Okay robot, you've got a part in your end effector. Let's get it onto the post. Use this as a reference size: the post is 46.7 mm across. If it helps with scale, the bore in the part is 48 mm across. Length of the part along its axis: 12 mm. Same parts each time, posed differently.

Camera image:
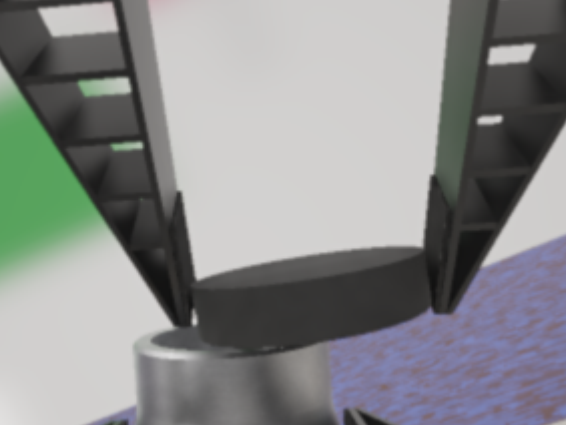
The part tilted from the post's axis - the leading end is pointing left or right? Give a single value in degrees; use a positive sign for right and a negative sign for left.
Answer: +5.9
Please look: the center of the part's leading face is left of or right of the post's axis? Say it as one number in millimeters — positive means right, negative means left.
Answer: +19.4
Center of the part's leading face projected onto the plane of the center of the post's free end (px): [313, 334]
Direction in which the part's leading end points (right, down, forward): [0.16, 0.98, 0.09]
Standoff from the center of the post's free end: 3.8 mm

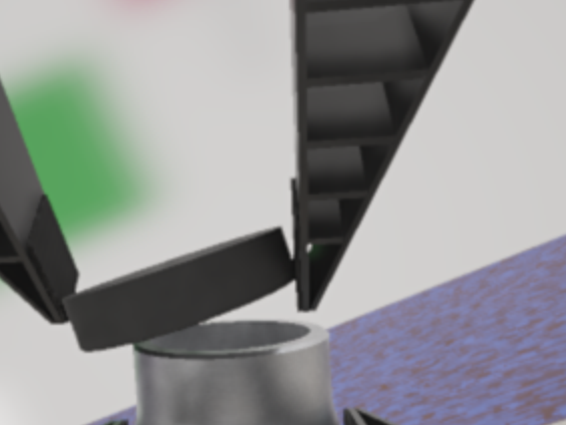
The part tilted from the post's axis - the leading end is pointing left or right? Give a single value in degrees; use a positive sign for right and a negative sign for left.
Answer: +14.8
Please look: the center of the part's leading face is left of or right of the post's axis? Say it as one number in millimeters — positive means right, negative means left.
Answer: -9.1
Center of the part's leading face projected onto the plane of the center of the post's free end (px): [192, 339]
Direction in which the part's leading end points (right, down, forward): [0.31, 0.95, 0.07]
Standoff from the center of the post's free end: 6.8 mm

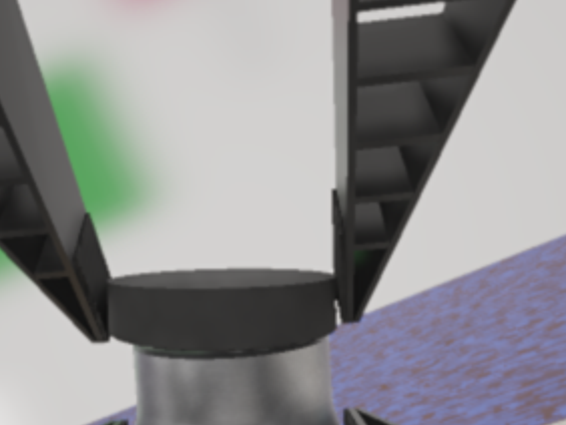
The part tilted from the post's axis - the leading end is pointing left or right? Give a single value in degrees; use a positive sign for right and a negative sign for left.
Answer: -2.3
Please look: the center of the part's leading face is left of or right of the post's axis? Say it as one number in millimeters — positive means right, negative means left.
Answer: -1.6
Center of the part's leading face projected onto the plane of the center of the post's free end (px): [223, 337]
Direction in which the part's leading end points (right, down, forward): [0.02, 1.00, 0.08]
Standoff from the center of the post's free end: 2.1 mm

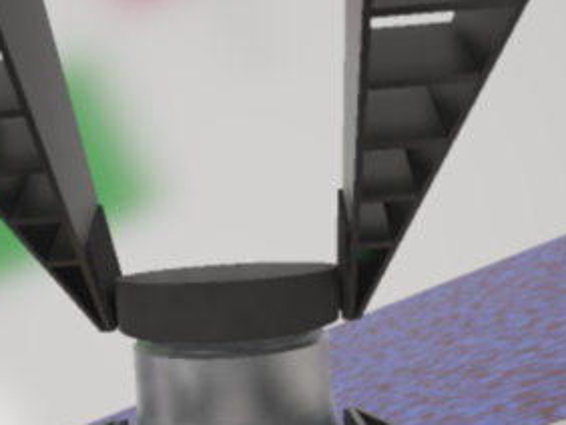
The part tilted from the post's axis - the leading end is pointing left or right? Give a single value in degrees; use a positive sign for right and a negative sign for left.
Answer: 0.0
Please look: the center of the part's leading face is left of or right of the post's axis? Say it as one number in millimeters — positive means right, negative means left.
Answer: 0.0
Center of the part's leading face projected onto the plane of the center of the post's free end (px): [230, 333]
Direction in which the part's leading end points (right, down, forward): [0.06, 1.00, 0.08]
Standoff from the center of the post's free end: 3.0 mm

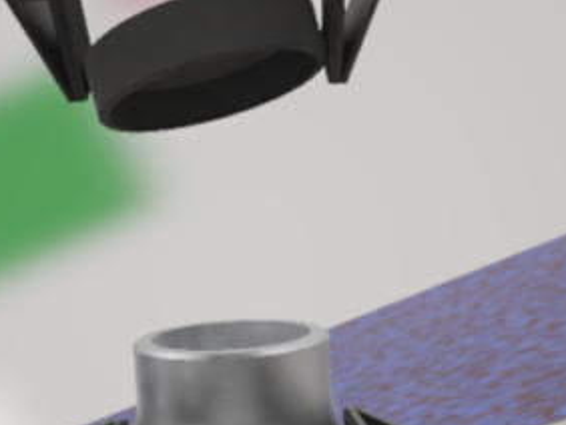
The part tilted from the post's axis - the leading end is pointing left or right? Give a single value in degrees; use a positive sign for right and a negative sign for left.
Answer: +11.5
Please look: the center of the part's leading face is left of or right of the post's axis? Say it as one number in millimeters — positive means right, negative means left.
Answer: -0.4
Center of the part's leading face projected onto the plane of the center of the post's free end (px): [229, 338]
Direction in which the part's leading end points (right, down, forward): [0.26, 0.97, 0.01]
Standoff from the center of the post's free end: 55.3 mm

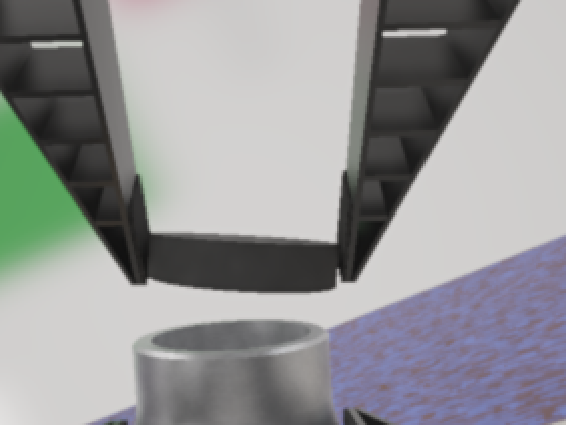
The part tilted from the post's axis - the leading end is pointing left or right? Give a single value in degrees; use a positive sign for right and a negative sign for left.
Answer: -6.8
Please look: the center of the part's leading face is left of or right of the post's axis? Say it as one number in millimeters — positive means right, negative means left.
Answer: +3.7
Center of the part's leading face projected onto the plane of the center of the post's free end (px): [243, 316]
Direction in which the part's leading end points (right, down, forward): [-0.06, 0.99, 0.09]
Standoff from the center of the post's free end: 10.1 mm

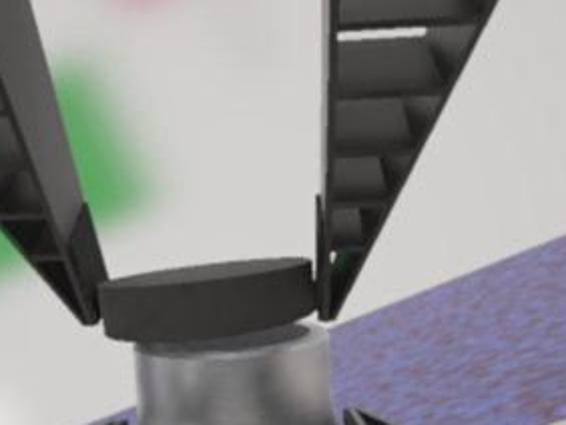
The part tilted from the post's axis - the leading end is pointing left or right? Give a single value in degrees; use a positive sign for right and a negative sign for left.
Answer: +3.1
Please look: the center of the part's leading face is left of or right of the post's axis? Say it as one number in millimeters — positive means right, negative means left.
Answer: -4.4
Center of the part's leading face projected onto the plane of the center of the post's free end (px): [212, 331]
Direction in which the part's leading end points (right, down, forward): [0.12, 0.99, 0.08]
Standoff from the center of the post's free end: 3.0 mm

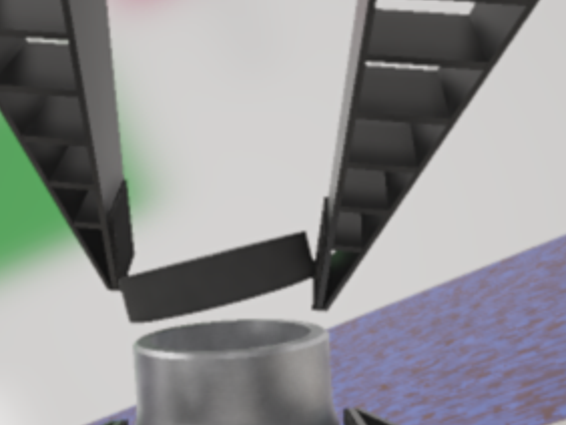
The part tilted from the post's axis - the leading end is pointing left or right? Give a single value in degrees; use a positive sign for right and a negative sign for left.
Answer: +10.9
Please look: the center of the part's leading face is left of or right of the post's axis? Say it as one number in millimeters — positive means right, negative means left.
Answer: -1.2
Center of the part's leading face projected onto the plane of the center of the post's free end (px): [224, 320]
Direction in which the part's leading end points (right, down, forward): [0.25, 0.97, 0.04]
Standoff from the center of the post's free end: 6.3 mm
